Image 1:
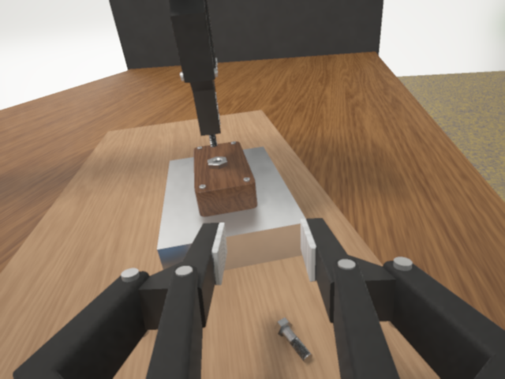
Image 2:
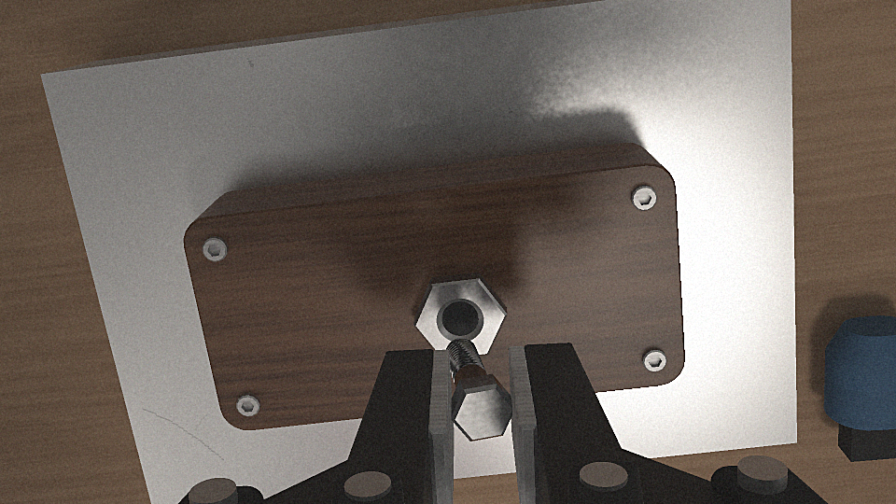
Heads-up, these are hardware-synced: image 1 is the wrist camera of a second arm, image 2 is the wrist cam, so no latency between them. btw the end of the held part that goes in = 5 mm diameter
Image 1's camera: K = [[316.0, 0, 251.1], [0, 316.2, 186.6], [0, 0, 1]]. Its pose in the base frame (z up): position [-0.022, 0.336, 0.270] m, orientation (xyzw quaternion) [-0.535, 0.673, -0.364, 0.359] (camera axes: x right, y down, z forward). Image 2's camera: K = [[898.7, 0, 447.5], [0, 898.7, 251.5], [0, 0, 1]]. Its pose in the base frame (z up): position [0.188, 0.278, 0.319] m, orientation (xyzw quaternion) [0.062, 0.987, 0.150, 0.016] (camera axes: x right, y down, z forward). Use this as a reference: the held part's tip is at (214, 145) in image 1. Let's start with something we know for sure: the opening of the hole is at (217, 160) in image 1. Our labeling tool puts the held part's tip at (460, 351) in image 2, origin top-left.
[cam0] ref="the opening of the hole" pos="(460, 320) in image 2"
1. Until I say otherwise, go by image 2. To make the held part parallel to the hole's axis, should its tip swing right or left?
right
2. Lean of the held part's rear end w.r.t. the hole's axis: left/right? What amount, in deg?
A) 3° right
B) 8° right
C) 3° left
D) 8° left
B
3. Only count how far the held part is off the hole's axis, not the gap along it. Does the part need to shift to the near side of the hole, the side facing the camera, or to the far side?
near
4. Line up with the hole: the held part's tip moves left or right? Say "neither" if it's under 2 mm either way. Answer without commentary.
neither
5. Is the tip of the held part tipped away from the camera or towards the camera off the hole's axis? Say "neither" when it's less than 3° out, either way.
neither
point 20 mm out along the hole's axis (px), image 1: (213, 134)
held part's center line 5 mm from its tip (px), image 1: (213, 139)
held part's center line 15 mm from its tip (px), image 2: (476, 393)
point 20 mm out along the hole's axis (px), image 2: (460, 371)
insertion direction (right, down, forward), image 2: [0.01, -0.30, 0.95]
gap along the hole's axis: 11.5 mm
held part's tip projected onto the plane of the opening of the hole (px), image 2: (460, 324)
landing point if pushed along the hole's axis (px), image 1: (216, 160)
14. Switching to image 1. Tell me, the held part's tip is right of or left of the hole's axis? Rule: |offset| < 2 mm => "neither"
neither
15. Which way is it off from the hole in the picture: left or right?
Left
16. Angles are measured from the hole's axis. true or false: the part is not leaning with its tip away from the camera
false
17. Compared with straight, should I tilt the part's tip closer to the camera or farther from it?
Closer to the camera.
